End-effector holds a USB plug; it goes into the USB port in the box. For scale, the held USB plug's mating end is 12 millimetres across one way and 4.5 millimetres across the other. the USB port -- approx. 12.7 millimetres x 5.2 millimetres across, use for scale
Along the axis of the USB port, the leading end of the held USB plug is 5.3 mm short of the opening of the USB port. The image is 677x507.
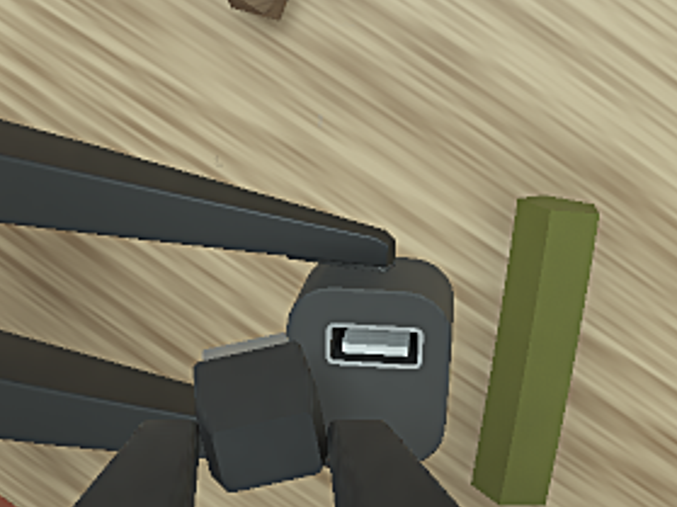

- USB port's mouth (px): (374, 346)
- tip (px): (246, 355)
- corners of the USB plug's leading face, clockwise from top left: (201, 349), (285, 331), (291, 360), (208, 378)
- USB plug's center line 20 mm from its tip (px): (258, 407)
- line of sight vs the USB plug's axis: 19 degrees
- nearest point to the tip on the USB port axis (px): (370, 360)
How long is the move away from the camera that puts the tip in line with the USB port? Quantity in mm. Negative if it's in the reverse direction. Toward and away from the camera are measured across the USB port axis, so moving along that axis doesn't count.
-6.3
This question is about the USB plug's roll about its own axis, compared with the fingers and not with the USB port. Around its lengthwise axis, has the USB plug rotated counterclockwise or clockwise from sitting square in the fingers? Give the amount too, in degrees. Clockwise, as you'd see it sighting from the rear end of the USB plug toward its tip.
12 degrees counterclockwise
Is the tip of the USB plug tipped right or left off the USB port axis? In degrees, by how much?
14 degrees left
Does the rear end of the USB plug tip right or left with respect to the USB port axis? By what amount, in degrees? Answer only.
14 degrees right
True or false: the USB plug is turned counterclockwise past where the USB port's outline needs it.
True
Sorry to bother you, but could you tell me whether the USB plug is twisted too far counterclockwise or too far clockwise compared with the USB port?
Counterclockwise
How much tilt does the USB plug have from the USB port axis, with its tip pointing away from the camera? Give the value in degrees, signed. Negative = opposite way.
9
